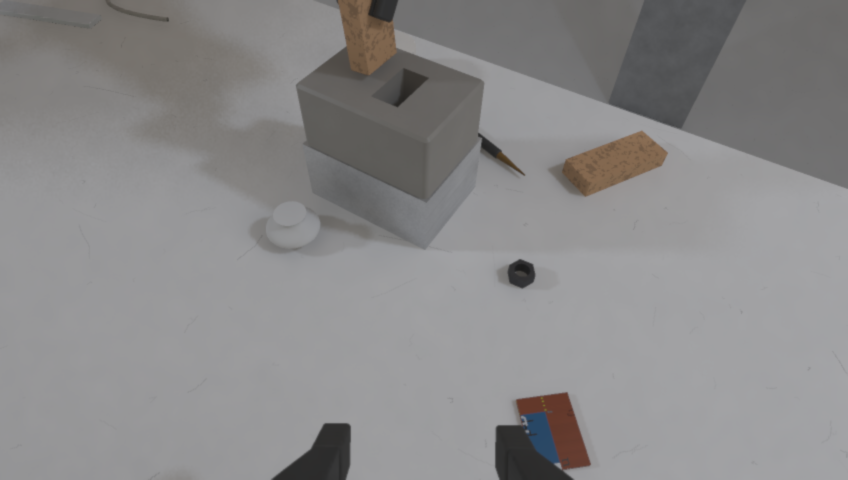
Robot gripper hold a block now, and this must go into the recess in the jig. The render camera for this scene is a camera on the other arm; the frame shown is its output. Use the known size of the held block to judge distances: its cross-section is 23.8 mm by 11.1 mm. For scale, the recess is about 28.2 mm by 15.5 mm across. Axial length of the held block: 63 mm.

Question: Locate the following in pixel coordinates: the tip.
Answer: (374, 62)
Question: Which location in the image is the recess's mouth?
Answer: (400, 86)
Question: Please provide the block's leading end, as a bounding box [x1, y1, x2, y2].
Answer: [353, 50, 394, 75]
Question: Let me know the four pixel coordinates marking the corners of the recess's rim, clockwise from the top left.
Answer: (370, 96), (403, 67), (429, 77), (397, 107)
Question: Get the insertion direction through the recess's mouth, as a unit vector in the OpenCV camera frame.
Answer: [-0.02, 0.62, 0.78]
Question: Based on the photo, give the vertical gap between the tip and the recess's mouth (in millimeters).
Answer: 3
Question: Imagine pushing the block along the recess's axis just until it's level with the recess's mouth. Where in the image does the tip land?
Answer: (374, 67)
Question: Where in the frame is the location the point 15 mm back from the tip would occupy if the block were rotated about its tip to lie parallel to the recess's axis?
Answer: (372, 34)
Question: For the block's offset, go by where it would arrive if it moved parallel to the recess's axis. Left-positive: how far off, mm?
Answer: 12 mm
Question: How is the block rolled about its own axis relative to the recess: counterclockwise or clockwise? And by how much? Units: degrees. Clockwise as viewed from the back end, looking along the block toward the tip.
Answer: 0°
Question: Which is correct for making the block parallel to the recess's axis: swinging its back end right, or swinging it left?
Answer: Right
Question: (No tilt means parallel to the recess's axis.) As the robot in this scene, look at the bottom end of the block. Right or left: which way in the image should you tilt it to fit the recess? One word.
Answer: left
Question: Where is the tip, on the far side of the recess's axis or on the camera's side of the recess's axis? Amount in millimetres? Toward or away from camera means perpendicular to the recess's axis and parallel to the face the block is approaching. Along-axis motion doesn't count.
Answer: 17 mm to the far side
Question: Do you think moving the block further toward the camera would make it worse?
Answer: No
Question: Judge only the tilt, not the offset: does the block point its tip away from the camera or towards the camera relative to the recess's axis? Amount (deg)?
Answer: 3° towards
